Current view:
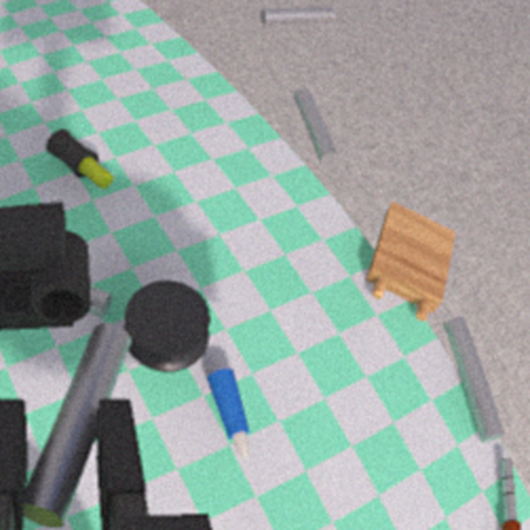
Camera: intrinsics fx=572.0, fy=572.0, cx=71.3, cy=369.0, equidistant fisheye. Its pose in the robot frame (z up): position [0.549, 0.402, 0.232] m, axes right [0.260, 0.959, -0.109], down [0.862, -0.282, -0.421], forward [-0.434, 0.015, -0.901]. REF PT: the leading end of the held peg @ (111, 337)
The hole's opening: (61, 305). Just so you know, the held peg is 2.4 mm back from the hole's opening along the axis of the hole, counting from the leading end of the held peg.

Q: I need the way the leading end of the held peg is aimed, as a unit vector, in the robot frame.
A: [-0.81, 0.52, -0.25]
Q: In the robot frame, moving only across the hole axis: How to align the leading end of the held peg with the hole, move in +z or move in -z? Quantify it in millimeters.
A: +z, 13 mm
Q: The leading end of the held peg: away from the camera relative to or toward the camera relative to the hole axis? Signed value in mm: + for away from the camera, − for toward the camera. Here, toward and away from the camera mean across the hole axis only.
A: 12
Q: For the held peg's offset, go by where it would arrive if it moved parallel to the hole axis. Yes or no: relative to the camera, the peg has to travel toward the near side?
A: Yes
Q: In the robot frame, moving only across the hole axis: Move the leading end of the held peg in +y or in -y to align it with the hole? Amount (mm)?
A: -y, 12 mm
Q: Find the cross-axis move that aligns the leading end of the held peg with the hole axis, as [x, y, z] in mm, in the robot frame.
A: [-5.8, -12.5, 12.9]
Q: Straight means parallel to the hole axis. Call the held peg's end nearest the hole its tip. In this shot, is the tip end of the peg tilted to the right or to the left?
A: It's tilted to the right.
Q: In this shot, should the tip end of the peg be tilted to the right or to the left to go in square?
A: It should be tilted to the left.
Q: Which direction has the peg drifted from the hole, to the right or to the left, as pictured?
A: It has drifted to the right.
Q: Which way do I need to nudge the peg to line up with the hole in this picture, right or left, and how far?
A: Left, 14 mm
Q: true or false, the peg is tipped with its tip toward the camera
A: false
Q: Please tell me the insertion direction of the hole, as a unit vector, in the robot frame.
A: [-0.95, 0.23, -0.21]
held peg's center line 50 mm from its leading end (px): (56, 477)
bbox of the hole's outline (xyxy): [39, 290, 83, 320]
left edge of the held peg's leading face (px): (92, 333)
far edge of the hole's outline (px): (62, 320)
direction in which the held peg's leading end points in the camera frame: [0.32, -0.74, 0.59]
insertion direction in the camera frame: [-0.01, -0.80, 0.61]
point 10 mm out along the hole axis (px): (61, 331)
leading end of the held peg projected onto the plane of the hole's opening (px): (110, 331)
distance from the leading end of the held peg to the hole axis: 19 mm
